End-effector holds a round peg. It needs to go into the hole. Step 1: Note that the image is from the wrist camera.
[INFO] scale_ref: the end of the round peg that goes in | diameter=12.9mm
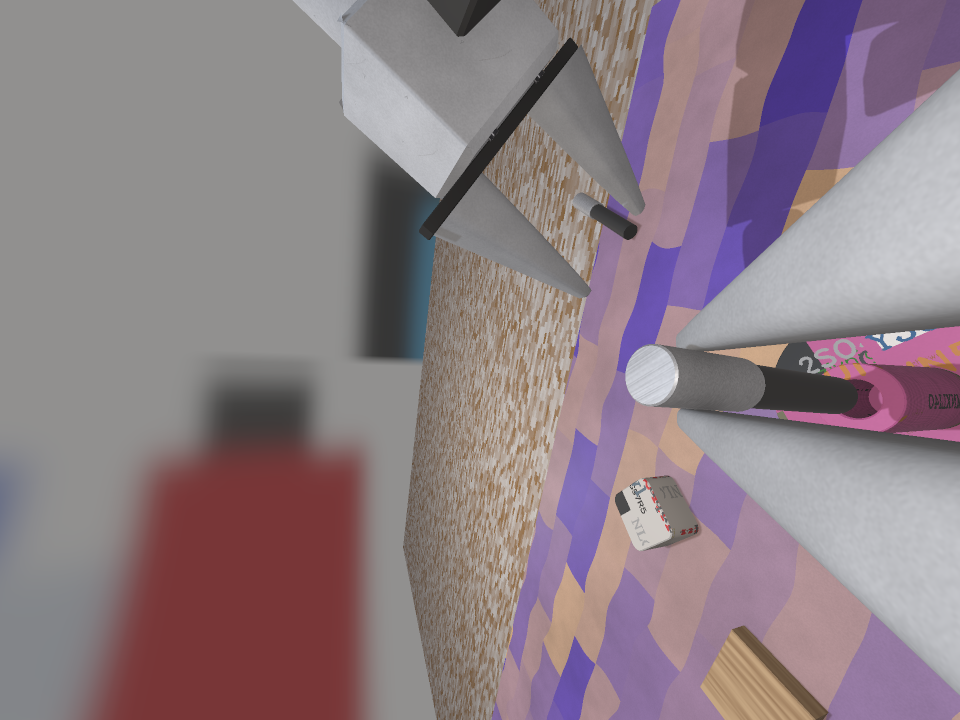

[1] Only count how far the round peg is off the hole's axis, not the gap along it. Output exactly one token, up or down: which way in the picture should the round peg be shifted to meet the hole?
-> down

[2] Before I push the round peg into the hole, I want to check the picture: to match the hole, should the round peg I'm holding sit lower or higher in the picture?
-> lower

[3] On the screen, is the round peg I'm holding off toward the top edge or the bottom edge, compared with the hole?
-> top

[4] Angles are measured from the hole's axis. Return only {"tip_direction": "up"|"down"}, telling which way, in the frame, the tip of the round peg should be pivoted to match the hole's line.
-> {"tip_direction": "up"}

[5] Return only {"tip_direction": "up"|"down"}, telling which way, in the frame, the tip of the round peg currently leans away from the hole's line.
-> {"tip_direction": "down"}

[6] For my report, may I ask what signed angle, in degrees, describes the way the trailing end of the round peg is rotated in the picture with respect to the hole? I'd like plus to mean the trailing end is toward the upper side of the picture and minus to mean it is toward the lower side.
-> +3°

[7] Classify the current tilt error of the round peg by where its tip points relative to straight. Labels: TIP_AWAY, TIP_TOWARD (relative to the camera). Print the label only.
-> TIP_AWAY
